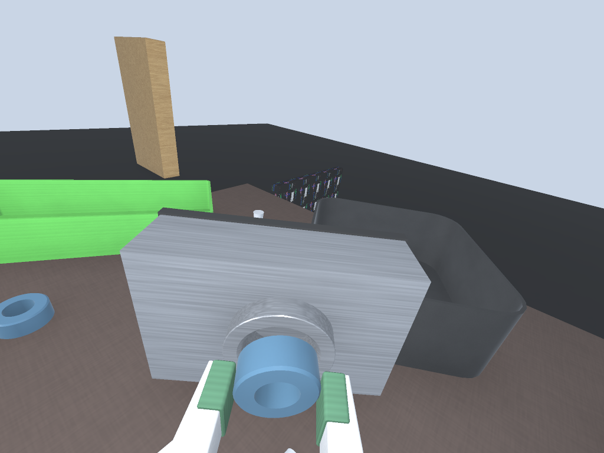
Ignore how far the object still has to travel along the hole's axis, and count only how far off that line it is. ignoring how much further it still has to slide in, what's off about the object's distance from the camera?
it's too close

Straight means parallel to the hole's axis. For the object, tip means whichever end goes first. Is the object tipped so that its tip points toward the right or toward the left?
Its tip points toward the left.
